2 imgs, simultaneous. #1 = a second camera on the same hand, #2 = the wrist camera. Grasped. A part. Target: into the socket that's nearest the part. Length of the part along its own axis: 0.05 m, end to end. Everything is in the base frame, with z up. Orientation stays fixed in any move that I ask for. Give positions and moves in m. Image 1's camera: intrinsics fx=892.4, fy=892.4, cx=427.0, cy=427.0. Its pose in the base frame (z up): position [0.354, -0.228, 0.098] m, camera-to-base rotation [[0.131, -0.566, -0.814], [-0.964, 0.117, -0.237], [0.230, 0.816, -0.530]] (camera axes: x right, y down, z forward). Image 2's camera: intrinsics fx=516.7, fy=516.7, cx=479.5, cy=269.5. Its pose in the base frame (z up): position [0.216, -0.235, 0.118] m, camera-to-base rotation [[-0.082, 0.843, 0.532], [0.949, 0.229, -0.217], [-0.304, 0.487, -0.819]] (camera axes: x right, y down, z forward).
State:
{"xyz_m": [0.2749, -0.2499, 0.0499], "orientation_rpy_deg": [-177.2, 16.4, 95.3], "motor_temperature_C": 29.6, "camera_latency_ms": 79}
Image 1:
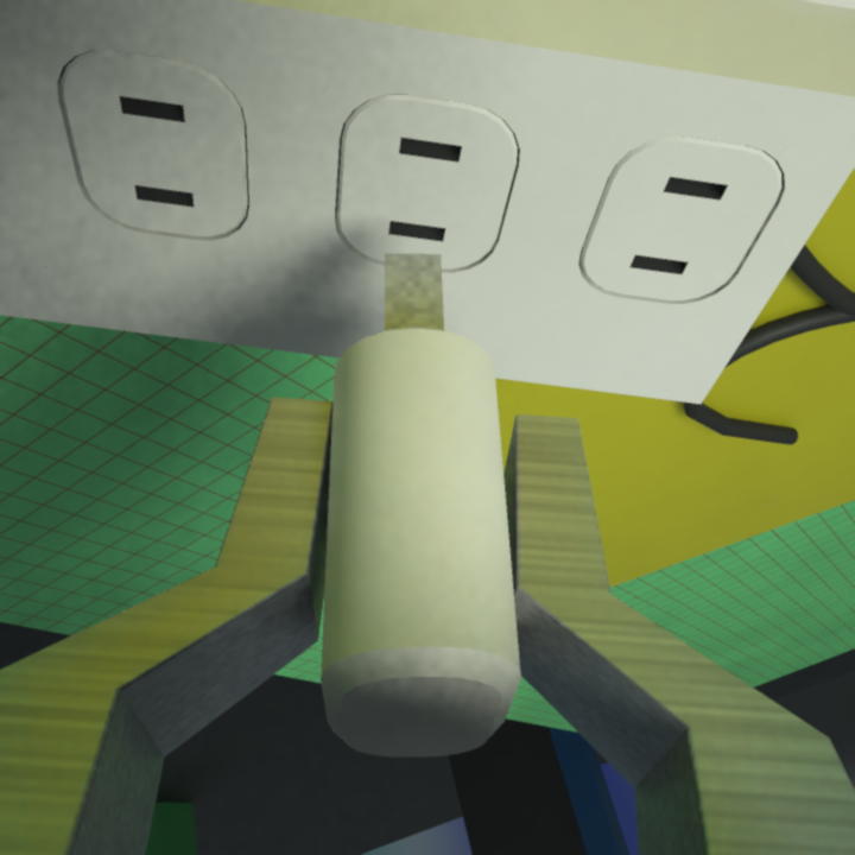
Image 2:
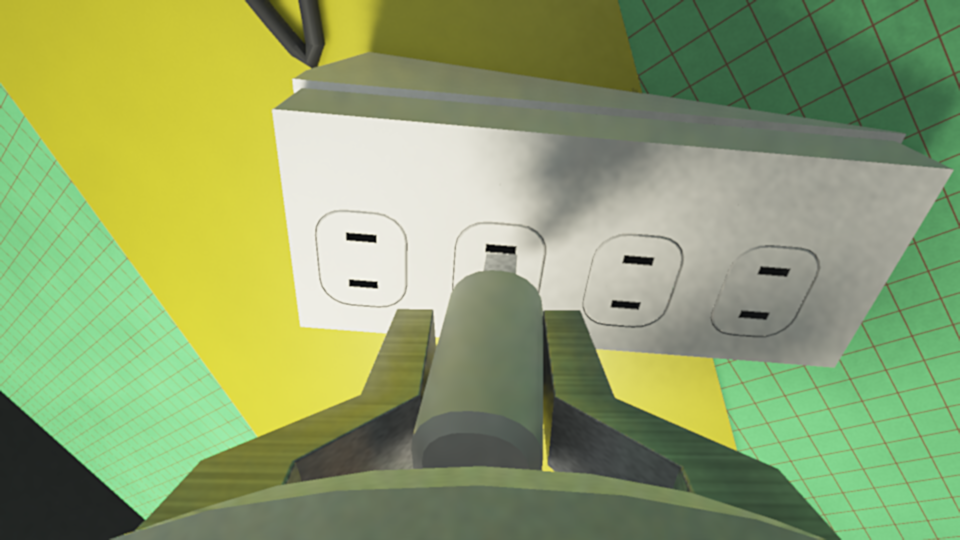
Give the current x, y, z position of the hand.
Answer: [0.2749, -0.2499, 0.0499]

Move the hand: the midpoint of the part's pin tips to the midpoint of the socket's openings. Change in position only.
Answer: [0.0053, -0.0036, -0.0116]

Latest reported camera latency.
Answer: 79 ms
